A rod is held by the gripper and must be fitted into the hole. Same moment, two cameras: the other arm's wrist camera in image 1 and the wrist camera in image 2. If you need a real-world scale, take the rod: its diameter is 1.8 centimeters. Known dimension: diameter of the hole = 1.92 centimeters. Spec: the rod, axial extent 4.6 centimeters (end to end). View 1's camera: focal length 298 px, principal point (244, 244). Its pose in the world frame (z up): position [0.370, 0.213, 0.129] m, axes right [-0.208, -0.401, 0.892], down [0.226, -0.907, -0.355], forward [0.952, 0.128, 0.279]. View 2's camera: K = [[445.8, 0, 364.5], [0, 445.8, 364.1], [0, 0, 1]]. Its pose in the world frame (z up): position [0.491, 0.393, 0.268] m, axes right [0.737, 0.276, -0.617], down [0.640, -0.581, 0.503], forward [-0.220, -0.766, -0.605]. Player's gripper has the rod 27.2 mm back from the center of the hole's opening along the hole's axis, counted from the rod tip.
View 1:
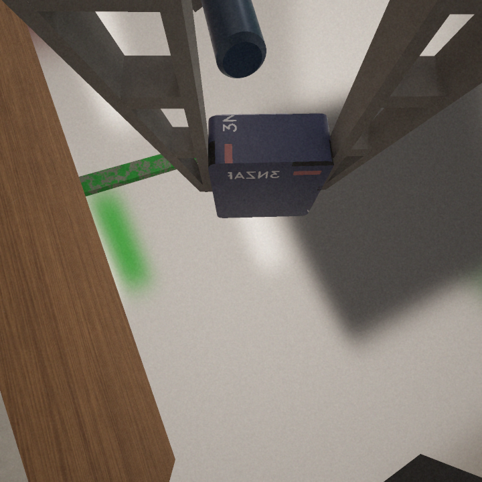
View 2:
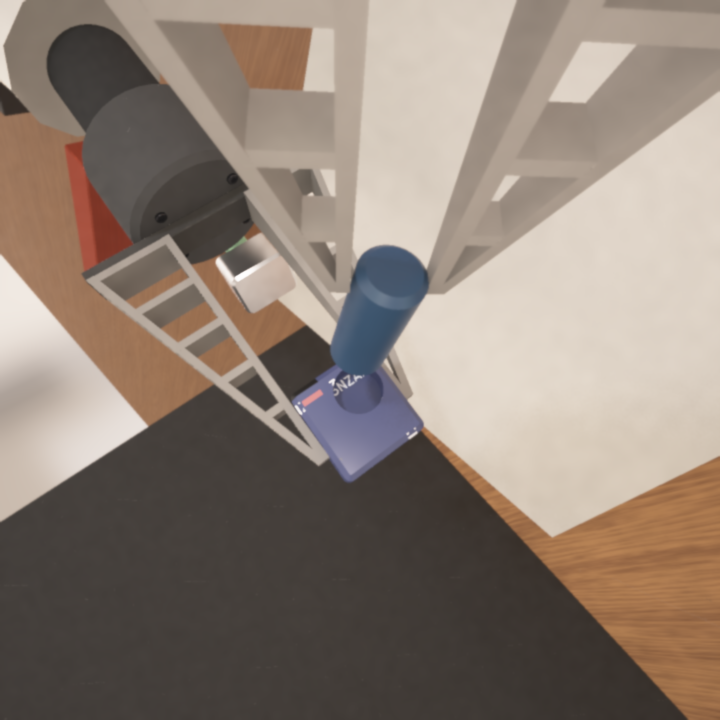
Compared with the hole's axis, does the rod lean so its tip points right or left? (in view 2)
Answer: left
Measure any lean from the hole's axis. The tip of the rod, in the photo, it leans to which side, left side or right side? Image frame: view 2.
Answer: left
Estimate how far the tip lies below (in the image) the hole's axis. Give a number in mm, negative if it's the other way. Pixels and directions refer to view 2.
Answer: -6
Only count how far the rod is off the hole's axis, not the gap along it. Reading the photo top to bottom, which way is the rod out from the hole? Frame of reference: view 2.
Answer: Toward the top
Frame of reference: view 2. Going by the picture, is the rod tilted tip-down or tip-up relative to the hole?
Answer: tip-down
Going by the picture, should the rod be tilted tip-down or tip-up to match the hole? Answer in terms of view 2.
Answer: tip-up
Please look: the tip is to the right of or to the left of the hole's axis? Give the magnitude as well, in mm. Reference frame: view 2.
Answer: 2 mm left
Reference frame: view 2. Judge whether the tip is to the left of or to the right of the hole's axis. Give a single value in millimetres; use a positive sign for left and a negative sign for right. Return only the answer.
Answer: +2
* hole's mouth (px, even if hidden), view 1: (250, 137)
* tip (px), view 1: (242, 61)
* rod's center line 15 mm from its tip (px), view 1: (233, 29)
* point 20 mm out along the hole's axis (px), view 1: (248, 90)
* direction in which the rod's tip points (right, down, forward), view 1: [0.21, 0.93, -0.29]
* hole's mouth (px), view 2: (358, 389)
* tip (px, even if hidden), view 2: (357, 352)
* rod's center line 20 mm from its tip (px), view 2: (370, 323)
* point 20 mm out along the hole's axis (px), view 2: (361, 375)
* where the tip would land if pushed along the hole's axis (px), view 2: (353, 374)
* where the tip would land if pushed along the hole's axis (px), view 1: (245, 126)
